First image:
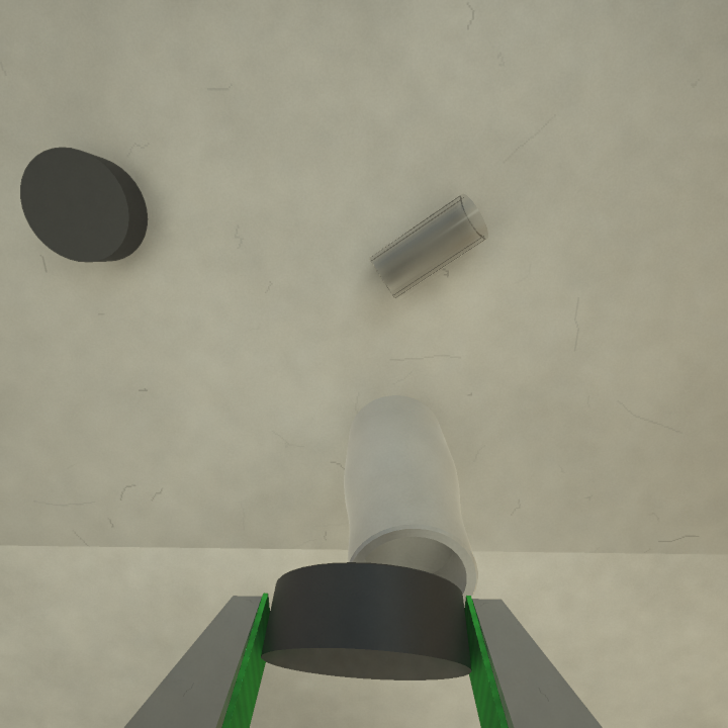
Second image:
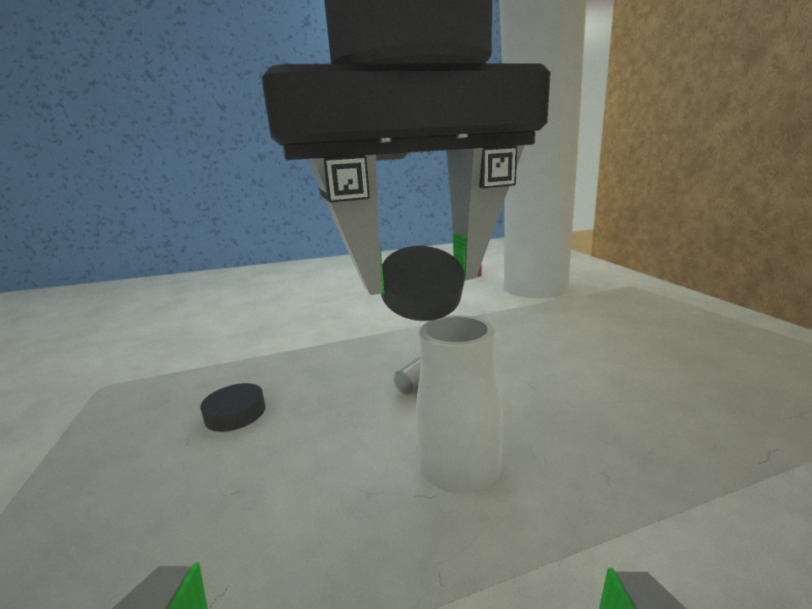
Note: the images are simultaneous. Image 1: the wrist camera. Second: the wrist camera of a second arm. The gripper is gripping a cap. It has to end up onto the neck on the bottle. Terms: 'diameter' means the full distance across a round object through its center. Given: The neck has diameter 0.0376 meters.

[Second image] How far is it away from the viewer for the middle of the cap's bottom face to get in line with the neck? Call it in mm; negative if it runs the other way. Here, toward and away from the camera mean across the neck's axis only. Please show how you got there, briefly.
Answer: The second image: leading end at (420, 290), neck at (456, 328)
The first image: leading end at (368, 593), neck at (412, 581)
Let g be the gap along the axis, d the offset away from the second image's camera, and s the offset to the right in the second image
s ≈ -17.1 mm
In the second image it looks 19.8 mm out along the axis: 0.92 g + 0.4 d + 0.02 s = 19.8
In the first image it looks 1.5 mm out along the axis: 0.74 g - 0.59 d + 0.32 s = 1.5
Solving: g = 17.5 mm, d = 10.1 mm
So: -10.1
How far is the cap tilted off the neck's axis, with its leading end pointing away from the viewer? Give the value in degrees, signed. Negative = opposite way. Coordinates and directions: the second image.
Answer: 27
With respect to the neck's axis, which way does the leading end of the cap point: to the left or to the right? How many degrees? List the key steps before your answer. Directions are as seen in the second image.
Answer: Leading end at (420, 290)
10 mm back along its center line: (422, 276)
If it were straight, that would be at (419, 272)
The difference has a component of 2.6 px to the right
At about 2.0 px/mm, that's 2.6 / 2.0 = 1.3 mm
Its rear end leans asin(1.3 / 10) = 7° that way, so its leading end points to the left
So: Left, 7 degrees
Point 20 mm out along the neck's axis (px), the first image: (421, 656)
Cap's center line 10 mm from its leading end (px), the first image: (366, 649)
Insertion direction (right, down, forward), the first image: [0.01, -0.28, 0.96]
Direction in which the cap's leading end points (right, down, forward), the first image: [0.05, -0.69, 0.72]
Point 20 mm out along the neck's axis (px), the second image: (455, 290)
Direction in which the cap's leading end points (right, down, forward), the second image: [-0.04, 0.68, 0.73]
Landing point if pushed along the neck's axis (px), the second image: (422, 322)
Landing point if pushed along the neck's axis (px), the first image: (369, 535)
